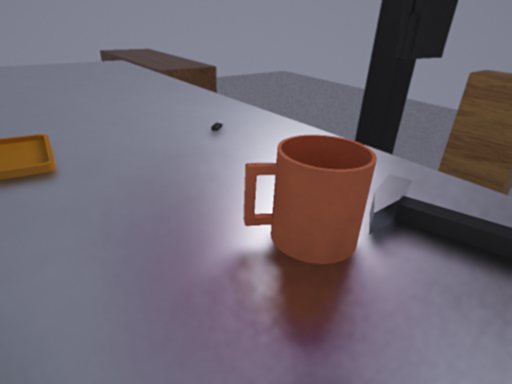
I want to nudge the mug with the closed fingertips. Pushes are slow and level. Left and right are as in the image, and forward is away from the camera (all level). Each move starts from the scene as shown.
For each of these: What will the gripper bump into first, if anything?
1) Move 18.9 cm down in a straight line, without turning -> The mug
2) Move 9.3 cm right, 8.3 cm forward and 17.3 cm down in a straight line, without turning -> The hammer
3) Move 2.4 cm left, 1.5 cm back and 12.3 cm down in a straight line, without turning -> Nothing
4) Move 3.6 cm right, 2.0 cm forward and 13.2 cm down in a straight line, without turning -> Nothing
